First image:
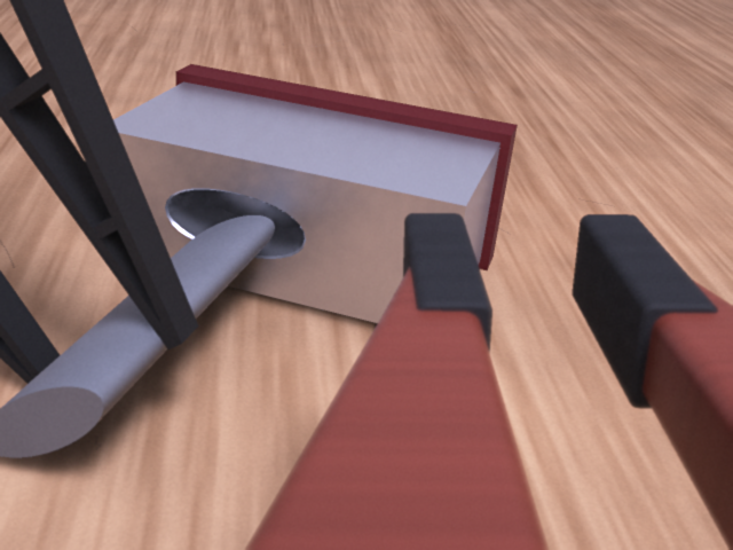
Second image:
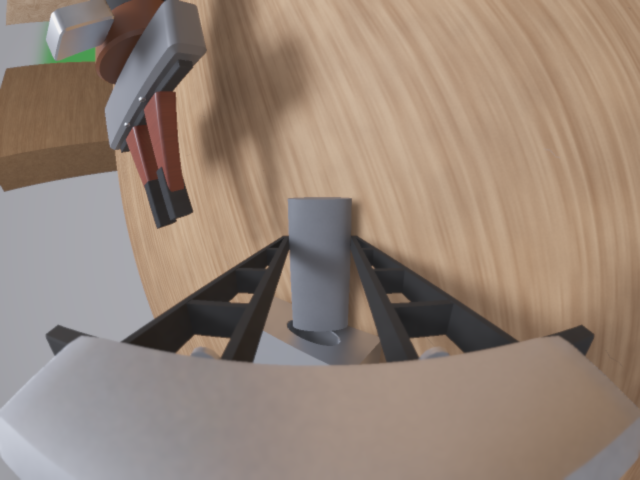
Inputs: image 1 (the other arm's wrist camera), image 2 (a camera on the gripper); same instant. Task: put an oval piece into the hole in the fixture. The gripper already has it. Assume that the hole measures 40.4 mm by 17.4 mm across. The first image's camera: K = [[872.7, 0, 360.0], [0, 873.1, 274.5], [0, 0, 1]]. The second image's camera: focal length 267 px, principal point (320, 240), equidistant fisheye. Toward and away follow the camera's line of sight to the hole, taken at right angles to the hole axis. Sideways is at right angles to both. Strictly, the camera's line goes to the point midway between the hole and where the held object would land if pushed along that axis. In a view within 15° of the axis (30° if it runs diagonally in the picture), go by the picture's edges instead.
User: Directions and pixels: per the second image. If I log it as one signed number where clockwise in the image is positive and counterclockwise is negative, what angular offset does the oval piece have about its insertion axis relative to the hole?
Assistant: -37.2°
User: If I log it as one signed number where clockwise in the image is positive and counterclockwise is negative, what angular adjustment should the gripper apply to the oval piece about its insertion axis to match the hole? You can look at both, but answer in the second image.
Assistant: 37.2°
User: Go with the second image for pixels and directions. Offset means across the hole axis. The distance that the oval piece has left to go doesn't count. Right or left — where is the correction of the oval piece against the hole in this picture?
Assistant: Left
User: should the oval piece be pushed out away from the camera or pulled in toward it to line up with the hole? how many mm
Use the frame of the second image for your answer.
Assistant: pulled in toward the camera, 3.9 mm
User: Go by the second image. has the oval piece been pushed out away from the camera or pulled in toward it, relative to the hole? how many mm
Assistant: pushed out away from the camera, 3.9 mm
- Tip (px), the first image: (223, 246)
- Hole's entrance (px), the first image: (233, 223)
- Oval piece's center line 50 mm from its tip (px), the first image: (126, 340)
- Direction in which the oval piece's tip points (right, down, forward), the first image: [0.30, -0.45, 0.84]
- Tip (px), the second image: (320, 325)
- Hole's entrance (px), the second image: (311, 331)
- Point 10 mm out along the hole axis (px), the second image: (311, 319)
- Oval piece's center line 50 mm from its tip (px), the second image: (320, 253)
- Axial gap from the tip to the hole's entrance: 2.1 mm
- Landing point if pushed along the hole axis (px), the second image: (320, 328)
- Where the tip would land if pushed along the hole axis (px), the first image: (226, 243)
